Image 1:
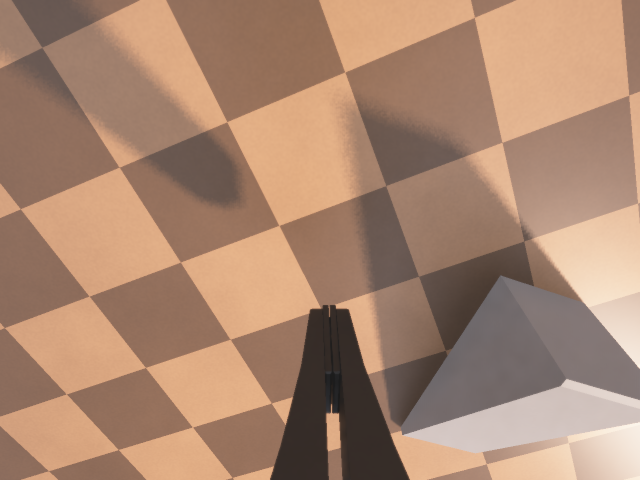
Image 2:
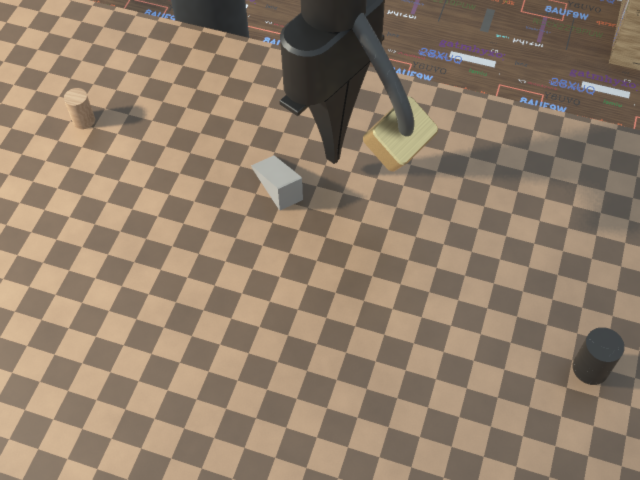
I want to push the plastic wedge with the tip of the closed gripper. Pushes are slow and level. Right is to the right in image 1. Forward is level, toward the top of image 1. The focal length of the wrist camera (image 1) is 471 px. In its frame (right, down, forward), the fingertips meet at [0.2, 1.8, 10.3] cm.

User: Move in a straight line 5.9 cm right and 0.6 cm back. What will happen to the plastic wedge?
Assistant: It slides, and turns clockwise by about 35° (seen from above).
